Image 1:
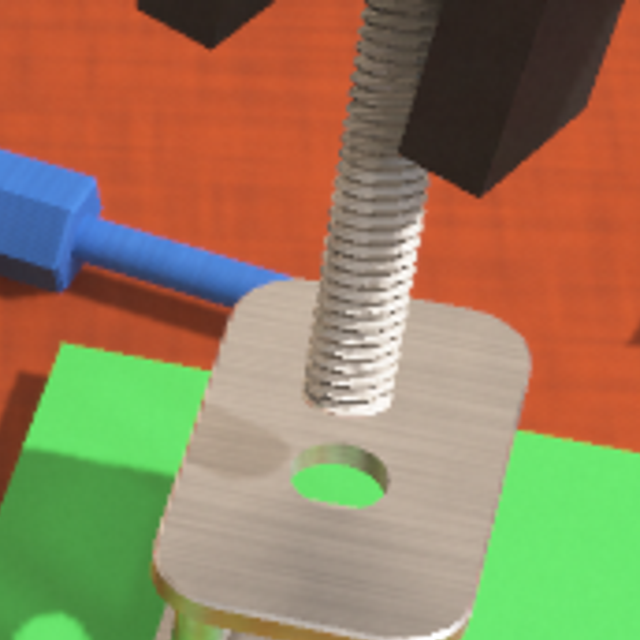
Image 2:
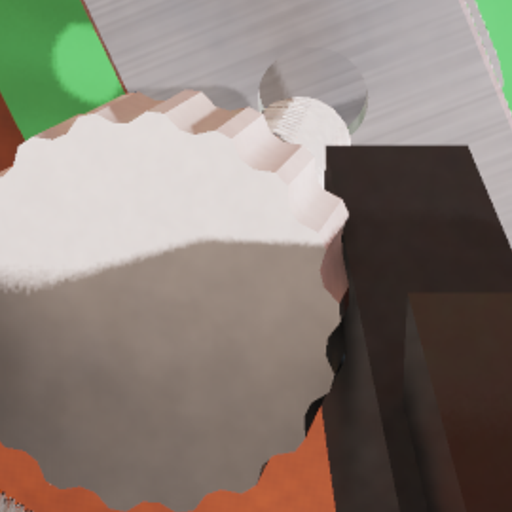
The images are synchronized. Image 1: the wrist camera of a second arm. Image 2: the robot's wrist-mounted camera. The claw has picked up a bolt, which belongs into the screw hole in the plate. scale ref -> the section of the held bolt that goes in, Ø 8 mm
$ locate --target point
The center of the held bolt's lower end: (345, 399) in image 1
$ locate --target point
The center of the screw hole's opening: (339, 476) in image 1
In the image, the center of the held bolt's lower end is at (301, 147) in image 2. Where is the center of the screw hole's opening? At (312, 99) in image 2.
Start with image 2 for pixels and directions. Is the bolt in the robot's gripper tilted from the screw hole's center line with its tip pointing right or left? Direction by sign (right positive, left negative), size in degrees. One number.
9
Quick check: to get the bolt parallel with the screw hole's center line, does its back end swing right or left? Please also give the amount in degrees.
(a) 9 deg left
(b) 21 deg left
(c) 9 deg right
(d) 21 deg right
c
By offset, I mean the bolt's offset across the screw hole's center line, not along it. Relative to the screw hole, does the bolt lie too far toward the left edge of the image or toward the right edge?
It lies too far toward the left edge.
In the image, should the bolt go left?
No
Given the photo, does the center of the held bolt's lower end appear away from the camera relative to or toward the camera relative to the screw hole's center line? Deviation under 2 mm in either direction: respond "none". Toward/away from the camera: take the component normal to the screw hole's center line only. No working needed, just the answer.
none
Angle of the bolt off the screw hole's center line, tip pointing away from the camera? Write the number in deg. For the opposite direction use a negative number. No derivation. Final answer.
13
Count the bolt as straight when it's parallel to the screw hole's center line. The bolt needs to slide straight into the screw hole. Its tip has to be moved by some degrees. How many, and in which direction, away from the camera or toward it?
13 degrees, toward the camera.
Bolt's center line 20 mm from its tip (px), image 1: (382, 177)
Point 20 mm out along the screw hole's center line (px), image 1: (380, 295)
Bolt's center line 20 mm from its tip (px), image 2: (247, 201)
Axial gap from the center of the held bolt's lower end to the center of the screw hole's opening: 9 mm
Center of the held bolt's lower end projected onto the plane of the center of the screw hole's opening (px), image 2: (302, 104)
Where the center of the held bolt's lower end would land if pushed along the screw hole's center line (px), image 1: (328, 475)
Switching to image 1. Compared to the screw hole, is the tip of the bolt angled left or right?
Right.
